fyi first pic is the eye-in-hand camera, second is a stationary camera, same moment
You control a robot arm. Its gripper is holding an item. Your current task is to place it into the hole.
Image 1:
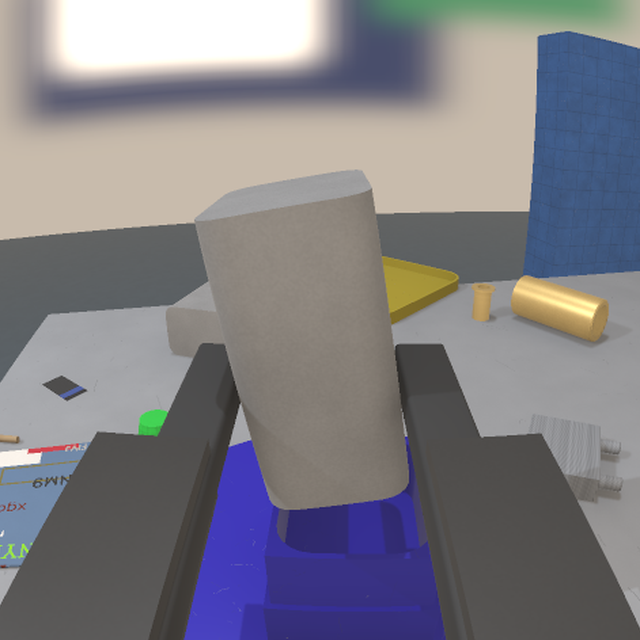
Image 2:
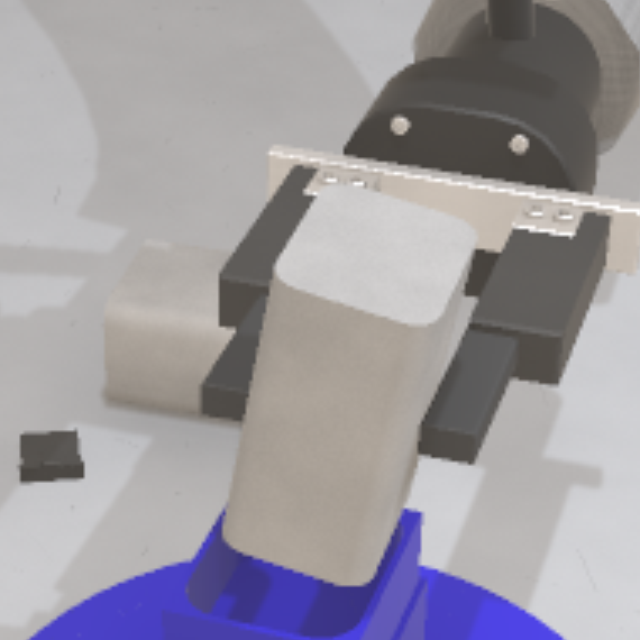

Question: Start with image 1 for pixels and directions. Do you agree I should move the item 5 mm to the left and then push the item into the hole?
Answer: No. That move goes the wrong way. Swing the item's upper end 9 deg to the right, pivoting on its tip. Move the item 5 mm to the right. Then slide it straight in.

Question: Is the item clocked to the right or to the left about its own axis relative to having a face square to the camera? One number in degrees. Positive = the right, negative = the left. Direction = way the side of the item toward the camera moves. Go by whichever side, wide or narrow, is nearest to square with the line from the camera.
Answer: -6

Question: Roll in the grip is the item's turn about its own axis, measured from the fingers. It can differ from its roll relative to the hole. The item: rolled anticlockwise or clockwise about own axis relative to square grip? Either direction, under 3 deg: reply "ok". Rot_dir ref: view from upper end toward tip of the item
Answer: ok
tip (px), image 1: [337, 449]
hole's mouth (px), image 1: [353, 489]
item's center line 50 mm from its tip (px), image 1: [307, 294]
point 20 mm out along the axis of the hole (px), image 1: [355, 439]
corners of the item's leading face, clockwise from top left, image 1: [281, 414], [393, 398], [412, 494], [266, 512]
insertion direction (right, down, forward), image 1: [0.00, 0.94, 0.34]
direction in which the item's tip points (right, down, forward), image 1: [0.16, 0.93, 0.33]
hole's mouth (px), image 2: [296, 559]
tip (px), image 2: [318, 510]
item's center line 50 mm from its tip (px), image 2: [356, 348]
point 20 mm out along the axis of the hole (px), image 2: [297, 495]
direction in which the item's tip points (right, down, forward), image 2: [-0.18, 0.77, 0.61]
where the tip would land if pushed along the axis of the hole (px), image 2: [317, 562]
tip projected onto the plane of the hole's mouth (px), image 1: [337, 490]
